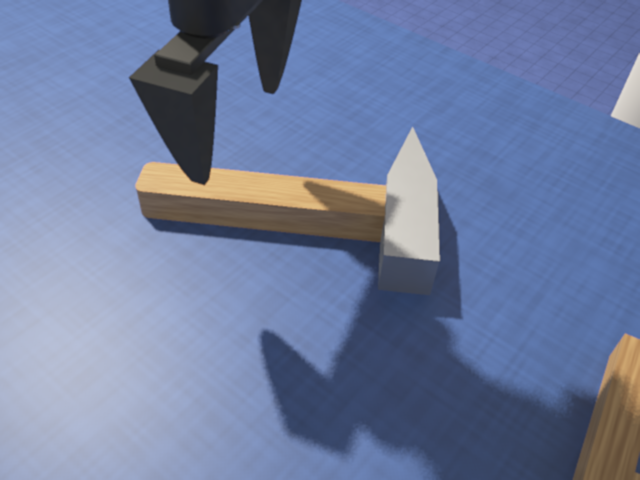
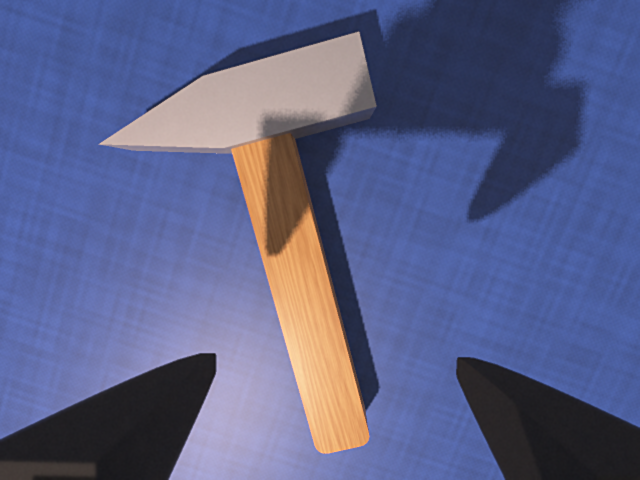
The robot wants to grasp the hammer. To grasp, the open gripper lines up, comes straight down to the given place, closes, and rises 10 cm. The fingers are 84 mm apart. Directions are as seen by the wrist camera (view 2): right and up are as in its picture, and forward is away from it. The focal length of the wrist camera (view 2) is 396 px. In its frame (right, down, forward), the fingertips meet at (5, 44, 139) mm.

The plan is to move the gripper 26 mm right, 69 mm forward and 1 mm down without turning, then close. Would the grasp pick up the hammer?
No.

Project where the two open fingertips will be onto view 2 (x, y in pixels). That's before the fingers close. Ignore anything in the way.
(300, 323) and (460, 325)
